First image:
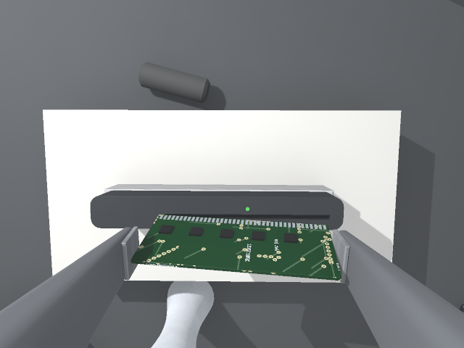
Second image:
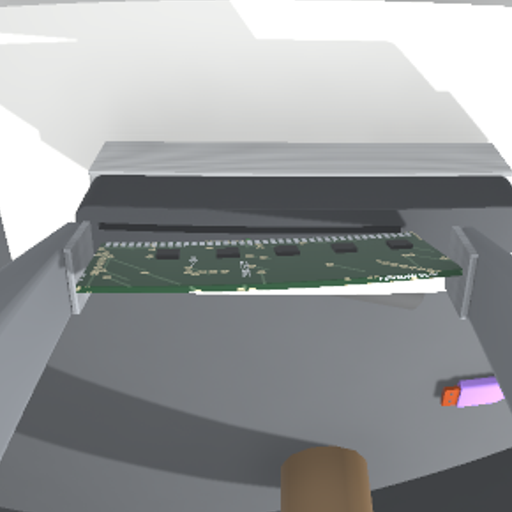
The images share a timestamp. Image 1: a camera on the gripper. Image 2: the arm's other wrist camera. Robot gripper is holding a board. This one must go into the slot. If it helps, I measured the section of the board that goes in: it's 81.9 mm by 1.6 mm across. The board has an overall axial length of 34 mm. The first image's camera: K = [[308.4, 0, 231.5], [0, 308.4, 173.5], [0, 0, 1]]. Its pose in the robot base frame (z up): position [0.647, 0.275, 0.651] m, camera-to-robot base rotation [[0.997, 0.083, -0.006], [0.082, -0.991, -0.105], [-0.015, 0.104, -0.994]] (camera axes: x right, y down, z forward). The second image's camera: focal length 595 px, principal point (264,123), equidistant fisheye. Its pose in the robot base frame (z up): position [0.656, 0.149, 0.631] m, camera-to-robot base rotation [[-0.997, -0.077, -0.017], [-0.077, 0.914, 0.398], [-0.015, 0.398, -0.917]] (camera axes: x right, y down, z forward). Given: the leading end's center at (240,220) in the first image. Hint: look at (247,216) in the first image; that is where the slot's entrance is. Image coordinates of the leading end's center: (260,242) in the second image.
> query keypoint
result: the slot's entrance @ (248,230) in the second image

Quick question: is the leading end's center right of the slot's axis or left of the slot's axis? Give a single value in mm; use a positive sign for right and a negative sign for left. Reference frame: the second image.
+3
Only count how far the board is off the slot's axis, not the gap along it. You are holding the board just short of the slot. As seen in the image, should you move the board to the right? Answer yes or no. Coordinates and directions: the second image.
No
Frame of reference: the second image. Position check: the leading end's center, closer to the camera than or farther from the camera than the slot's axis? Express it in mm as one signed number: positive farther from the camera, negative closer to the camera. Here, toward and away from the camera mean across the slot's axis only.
-1
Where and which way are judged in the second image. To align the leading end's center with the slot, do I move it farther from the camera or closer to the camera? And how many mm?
1 mm farther
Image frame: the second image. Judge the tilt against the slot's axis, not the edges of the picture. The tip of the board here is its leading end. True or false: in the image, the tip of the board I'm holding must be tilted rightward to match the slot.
True
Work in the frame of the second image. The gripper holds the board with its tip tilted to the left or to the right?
The tip is tilted to the left.
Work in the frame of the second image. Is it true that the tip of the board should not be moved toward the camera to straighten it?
No
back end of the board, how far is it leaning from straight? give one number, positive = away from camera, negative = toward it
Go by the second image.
-19.9°
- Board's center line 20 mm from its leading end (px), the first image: (235,247)
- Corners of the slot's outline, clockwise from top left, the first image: (168,213), (327,215), (327,219), (168,218)
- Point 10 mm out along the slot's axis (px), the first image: (248,221)
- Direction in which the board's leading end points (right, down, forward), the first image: [0.13, -0.43, 0.89]
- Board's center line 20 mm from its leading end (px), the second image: (269,265)
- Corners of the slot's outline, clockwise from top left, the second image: (101,222), (397,225), (396,233), (103,229)
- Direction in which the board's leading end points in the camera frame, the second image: [-0.10, -0.07, 0.99]
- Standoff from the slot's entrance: 6 mm
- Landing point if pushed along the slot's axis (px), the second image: (261,228)
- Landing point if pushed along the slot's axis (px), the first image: (240,217)
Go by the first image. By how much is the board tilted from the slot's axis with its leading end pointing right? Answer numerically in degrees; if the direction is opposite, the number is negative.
+6.8
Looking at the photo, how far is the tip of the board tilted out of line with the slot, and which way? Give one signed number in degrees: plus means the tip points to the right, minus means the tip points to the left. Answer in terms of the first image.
6.8°
